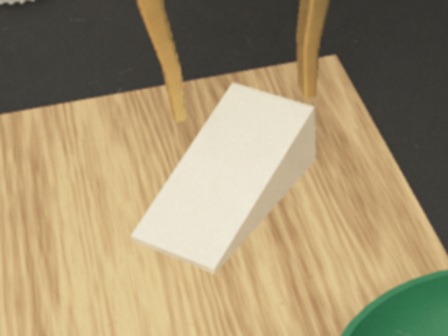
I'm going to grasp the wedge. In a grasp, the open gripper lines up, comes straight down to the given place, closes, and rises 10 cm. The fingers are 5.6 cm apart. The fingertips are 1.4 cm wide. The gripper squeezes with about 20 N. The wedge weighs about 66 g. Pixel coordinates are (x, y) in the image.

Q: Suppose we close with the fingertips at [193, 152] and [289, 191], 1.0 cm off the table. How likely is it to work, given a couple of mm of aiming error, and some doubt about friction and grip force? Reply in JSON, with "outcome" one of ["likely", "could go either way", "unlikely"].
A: {"outcome": "likely"}
